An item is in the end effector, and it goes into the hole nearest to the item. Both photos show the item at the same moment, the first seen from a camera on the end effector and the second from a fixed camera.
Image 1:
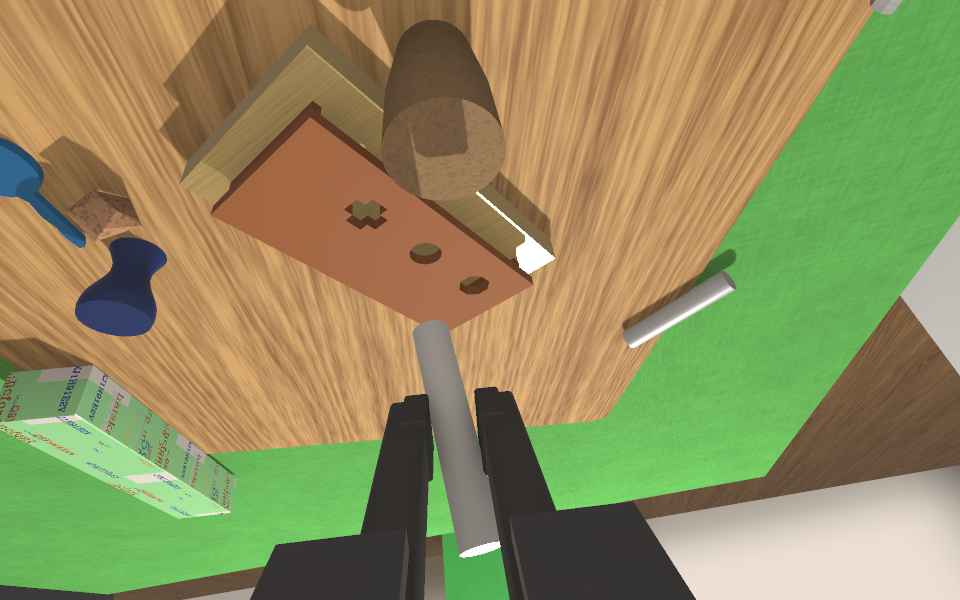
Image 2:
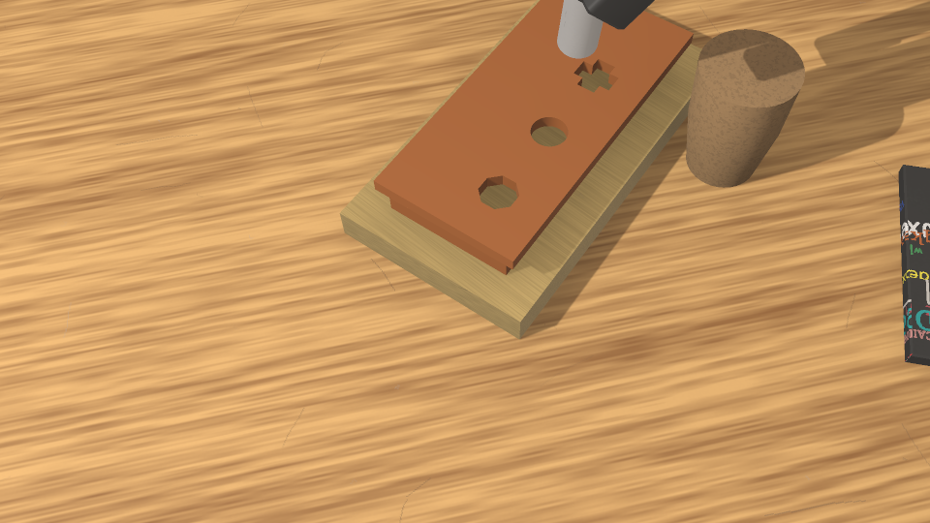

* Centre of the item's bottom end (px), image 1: (430, 330)
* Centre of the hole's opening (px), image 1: (425, 253)
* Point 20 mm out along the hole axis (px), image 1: (428, 298)
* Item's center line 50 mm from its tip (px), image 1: (469, 494)
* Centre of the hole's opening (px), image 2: (549, 131)
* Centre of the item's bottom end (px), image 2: (577, 41)
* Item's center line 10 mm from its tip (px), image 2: (582, 18)
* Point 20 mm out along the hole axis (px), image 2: (552, 87)
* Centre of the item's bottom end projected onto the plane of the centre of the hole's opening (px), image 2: (568, 127)
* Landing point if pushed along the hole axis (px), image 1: (424, 242)
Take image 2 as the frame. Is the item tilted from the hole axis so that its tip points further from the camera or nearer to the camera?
Further
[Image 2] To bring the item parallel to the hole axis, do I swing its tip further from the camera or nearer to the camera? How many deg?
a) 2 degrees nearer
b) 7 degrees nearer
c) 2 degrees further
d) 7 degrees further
b
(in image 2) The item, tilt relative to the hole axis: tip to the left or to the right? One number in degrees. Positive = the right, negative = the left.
-3
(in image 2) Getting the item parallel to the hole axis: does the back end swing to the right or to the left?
Left
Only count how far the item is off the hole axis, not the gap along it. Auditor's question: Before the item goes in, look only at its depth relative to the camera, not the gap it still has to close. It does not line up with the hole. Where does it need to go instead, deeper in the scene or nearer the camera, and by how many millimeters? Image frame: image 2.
Nearer the camera, 2 mm
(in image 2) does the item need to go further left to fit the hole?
yes
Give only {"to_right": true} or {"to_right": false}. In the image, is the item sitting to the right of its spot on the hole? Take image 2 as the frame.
{"to_right": true}
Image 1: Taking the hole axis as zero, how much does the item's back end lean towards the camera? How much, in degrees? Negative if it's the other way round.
1
